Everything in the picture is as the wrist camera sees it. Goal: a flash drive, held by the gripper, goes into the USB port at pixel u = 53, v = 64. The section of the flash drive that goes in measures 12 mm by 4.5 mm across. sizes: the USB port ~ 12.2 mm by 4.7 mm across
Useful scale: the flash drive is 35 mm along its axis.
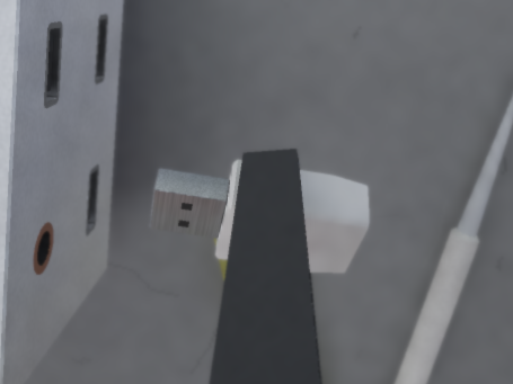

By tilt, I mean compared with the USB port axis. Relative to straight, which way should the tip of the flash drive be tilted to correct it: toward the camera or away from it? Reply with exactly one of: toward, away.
away
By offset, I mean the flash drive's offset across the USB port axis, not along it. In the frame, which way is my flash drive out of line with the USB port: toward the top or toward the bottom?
bottom
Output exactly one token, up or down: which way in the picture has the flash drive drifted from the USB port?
down
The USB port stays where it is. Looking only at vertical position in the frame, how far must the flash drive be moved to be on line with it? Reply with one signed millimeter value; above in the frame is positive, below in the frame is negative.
+20.6 mm
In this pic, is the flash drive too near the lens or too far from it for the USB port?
Too far
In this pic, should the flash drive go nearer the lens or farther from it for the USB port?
Nearer
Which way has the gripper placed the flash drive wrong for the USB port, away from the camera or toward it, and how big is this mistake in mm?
Away from the camera, 4.3 mm.
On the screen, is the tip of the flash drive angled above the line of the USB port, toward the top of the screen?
Yes
